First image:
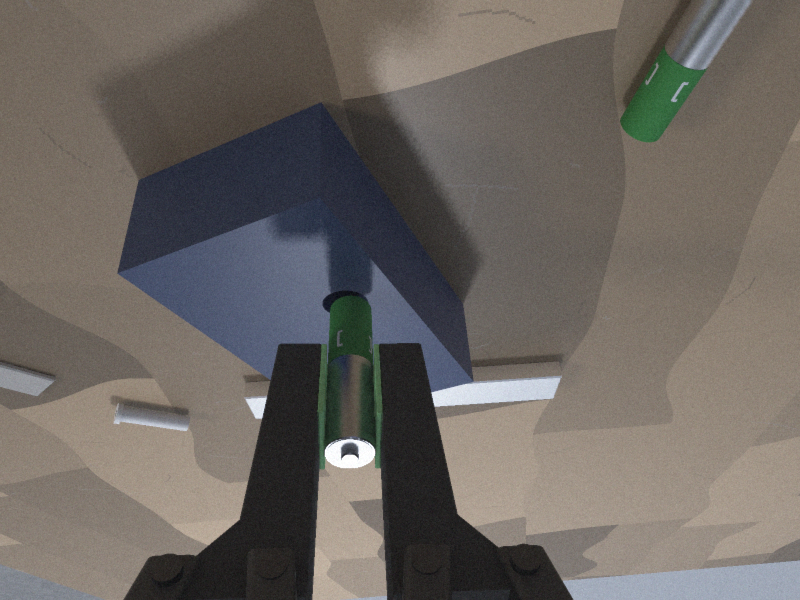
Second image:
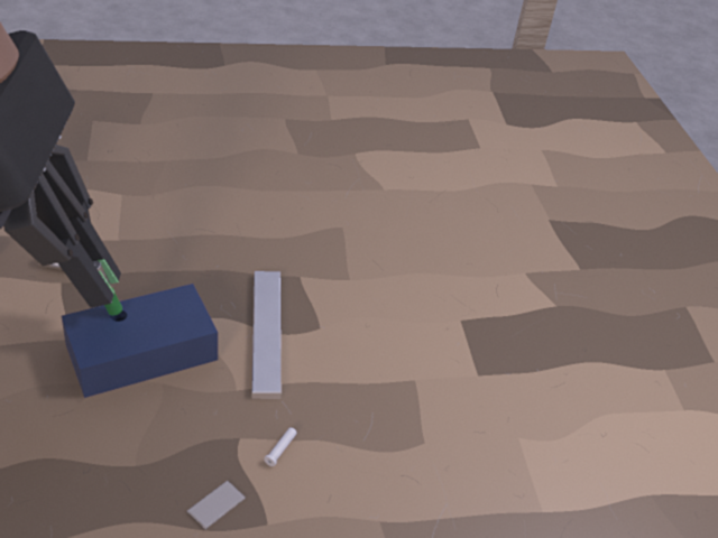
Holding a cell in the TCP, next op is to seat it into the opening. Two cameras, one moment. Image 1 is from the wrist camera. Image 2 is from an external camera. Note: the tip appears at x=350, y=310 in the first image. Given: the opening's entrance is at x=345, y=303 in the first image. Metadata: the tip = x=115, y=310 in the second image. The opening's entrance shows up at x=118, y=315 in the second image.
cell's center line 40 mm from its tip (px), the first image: x=350, y=438
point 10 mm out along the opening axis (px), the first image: x=345, y=336
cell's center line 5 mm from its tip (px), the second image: x=113, y=305
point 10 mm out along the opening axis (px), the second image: x=117, y=305
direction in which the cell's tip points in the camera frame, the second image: [0.16, 0.73, 0.67]
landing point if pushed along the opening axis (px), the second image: x=115, y=314
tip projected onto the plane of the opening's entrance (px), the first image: x=350, y=298
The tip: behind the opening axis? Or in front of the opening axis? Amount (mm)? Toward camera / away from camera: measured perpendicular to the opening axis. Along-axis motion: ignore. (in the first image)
in front, 2.4 mm
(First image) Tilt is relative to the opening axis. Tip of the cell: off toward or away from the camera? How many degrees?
Away, 16°
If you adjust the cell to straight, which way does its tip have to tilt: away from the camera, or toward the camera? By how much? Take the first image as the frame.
Toward the camera, 16 degrees
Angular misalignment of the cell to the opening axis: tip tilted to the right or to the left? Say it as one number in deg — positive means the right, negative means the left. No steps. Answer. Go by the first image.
1
